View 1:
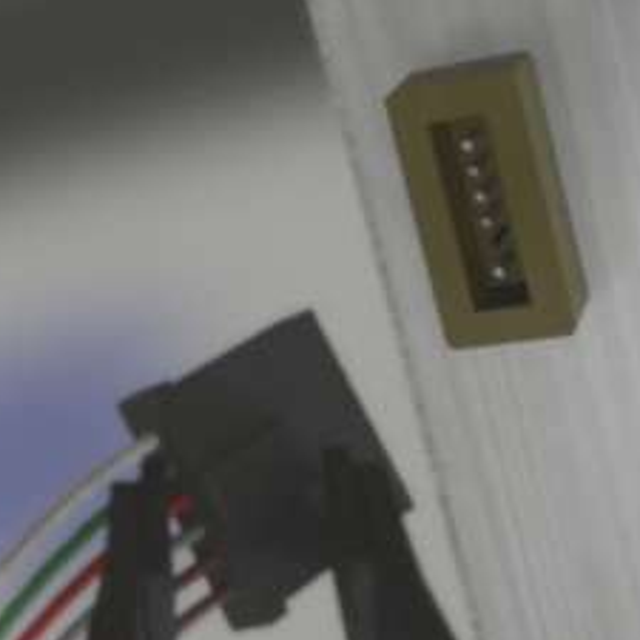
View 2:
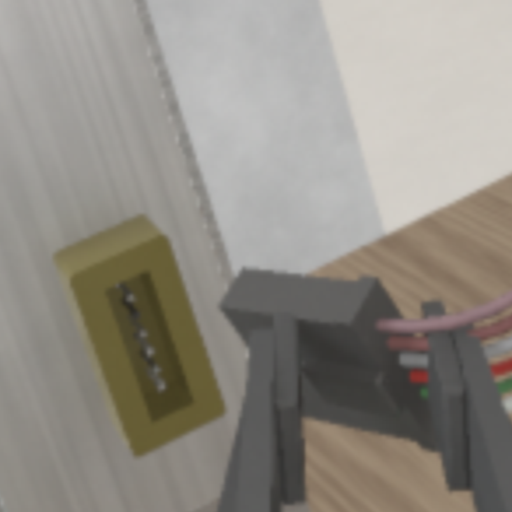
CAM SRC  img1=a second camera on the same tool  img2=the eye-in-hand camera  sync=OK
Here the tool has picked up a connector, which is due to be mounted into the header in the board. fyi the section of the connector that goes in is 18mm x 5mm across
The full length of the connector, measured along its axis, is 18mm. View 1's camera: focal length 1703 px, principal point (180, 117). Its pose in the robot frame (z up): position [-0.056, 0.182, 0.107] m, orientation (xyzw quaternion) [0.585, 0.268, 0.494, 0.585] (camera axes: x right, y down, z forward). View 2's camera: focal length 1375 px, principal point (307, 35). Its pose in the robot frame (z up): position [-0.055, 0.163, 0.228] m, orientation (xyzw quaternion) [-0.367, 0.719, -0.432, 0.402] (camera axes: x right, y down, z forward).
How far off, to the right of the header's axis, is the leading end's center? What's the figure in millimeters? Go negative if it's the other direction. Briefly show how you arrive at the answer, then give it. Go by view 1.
Leading end at (347, 411), header at (479, 214)
Gap along the axis ≈ 24.4 mm
Pushed straight in, it lands at (420, 302)
Its miss has a component of 55.6 px to the left
Scale that way ≈ 10.68 px/mm
Offset = 55.6 / 10.68 = 5.2 mm
Answer: -5.2
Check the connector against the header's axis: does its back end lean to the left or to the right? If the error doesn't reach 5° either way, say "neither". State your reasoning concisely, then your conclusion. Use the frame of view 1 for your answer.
Leading end at (347, 411)
10 mm back along its center line: (262, 466)
If it were straight, that would be at (310, 465)
The difference has a component of 53.9 px to the left
At about 12.52 px/mm, that's 53.9 / 12.52 = 4.3 mm
Its back end leans asin(4.3 / 10) = 25° that way, so its leading end points to the right
Answer: Left
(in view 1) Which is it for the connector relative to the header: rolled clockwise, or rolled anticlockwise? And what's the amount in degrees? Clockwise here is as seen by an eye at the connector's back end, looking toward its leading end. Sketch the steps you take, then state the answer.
Across its leading end, its midline runs from (296, 312) to (399, 510)
Matched to the header, that would run from (318, 309) to (375, 510)
So it's rolled about 19° anticlockwise
Answer: 19° anticlockwise
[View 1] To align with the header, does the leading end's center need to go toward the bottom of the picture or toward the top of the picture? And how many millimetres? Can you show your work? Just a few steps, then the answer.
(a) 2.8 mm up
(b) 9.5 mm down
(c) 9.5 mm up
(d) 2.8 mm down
Leading end at (347, 411), header at (479, 214)
Gap along the axis ≈ 24.4 mm
Pushed straight in, it lands at (420, 302)
Its miss has a component of 95.8 px toward the bottom of the picture
Scale that way ≈ 10.05 px/mm
Offset = 95.8 / 10.05 = 9.5 mm
Answer: c
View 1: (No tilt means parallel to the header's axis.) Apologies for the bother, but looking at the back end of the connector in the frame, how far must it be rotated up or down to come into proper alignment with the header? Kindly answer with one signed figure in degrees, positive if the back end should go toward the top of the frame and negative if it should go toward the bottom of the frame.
+8°
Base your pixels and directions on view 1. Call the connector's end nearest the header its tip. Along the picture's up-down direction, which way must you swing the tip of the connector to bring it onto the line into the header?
Downward
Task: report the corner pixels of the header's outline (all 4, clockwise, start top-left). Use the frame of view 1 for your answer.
(426, 123), (485, 113), (532, 304), (474, 312)
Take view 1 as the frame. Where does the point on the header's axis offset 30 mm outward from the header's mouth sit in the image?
(396, 339)
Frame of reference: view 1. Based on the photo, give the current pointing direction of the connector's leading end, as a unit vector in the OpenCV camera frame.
[0.73, -0.33, 0.60]
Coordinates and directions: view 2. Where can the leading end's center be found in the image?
(270, 343)
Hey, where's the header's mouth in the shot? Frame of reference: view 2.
(150, 347)
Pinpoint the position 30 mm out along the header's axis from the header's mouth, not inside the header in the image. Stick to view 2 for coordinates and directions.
(243, 464)
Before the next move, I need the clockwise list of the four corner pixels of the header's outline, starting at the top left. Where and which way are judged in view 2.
(104, 289), (148, 269), (194, 402), (152, 423)
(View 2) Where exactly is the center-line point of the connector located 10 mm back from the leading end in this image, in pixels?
(345, 356)
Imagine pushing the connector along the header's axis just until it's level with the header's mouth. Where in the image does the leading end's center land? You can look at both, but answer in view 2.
(190, 264)
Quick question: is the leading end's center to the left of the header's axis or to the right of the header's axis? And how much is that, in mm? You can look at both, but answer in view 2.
5.2 mm right
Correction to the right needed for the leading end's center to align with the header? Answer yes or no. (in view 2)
No
